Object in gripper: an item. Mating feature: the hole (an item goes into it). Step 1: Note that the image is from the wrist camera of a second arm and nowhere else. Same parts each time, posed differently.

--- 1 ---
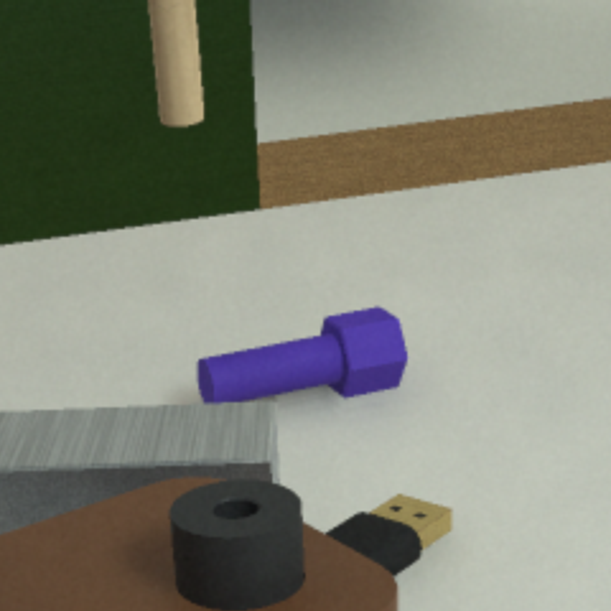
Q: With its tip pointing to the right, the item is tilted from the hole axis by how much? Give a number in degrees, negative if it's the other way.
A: 1
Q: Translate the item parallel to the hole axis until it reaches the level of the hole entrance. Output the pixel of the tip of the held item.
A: (209, 478)
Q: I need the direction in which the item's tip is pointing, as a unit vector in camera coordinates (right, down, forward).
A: [0.08, 0.79, 0.61]

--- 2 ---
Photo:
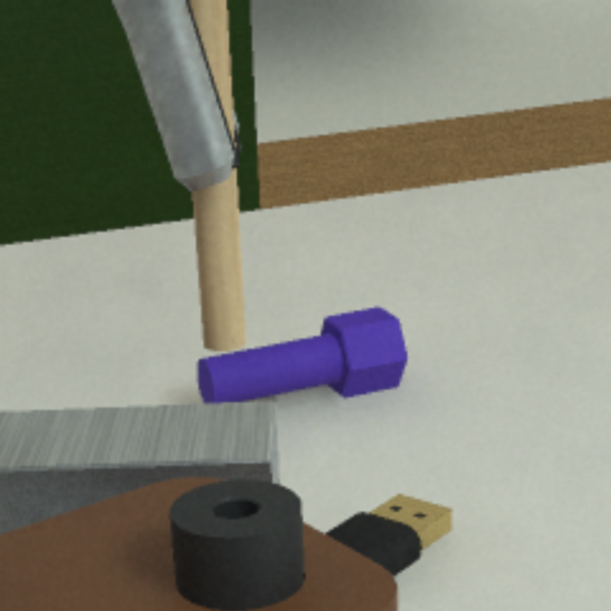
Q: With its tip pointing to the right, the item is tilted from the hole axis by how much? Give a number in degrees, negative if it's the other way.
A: 0
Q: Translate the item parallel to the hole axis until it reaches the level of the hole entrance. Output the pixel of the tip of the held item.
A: (235, 507)
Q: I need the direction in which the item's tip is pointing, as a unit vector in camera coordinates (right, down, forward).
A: [0.07, 0.84, 0.53]

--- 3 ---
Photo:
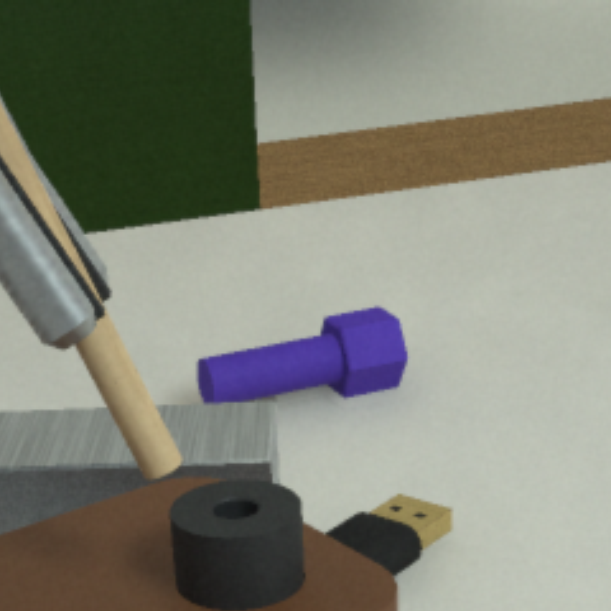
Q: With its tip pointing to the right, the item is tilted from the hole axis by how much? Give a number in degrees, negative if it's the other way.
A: 21
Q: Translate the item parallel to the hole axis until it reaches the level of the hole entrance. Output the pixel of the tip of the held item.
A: (168, 527)
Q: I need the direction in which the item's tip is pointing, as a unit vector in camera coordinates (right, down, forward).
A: [0.42, 0.77, 0.47]

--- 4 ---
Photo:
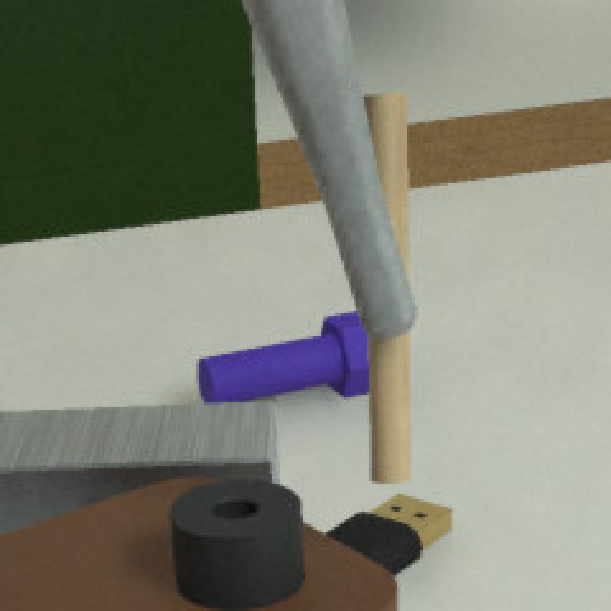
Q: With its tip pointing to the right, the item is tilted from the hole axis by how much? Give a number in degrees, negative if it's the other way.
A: 0
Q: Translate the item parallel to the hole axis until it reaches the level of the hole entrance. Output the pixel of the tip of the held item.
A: (391, 489)
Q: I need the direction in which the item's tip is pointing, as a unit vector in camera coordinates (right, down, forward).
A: [0.05, 0.95, 0.31]

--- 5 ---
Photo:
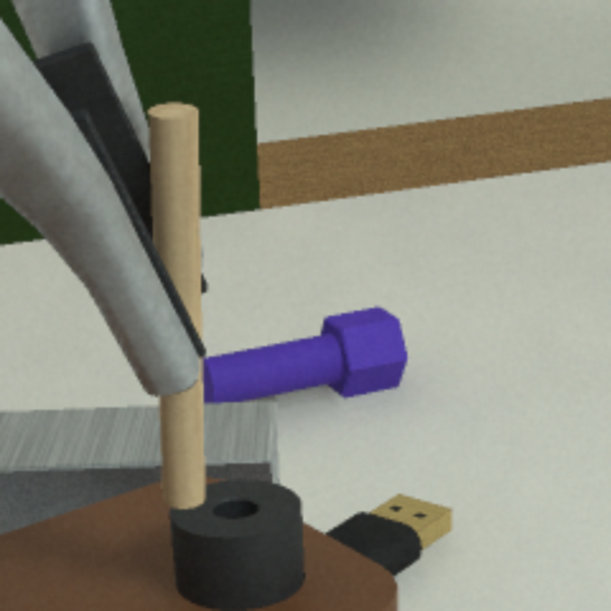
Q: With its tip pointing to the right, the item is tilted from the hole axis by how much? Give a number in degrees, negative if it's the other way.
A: -3
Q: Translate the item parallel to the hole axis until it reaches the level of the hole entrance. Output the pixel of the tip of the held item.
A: (187, 536)
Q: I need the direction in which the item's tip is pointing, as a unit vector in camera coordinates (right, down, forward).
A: [0.01, 0.79, 0.61]

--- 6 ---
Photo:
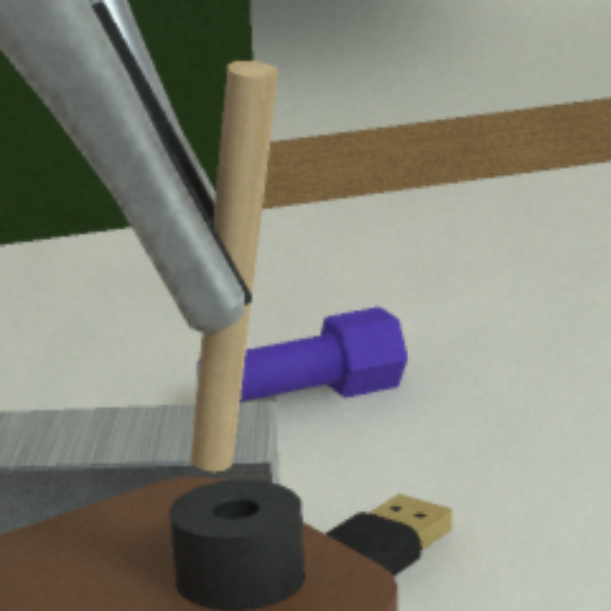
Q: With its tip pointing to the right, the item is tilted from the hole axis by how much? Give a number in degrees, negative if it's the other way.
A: -9
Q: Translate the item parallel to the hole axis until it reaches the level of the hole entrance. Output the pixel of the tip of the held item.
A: (216, 530)
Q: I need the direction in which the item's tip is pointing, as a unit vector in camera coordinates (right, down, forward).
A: [-0.09, 0.77, 0.64]

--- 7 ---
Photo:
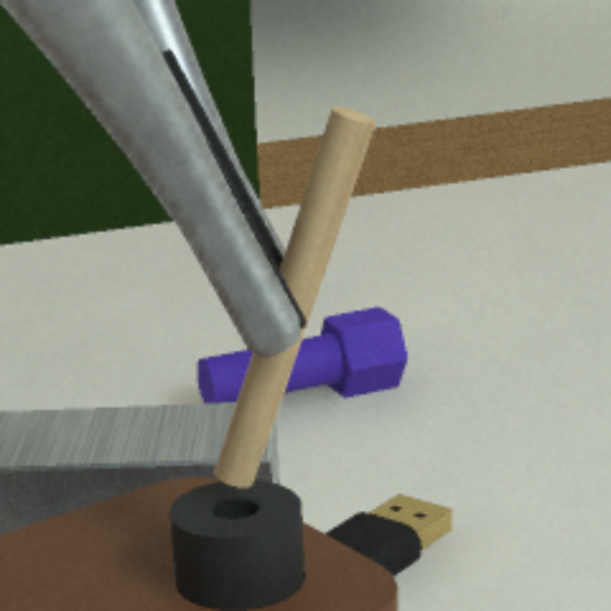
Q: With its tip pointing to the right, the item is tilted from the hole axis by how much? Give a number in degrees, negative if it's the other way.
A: -20
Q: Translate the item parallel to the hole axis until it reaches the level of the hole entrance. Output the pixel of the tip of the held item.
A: (235, 502)
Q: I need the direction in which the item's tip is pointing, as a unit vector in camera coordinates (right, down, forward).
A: [-0.28, 0.80, 0.53]
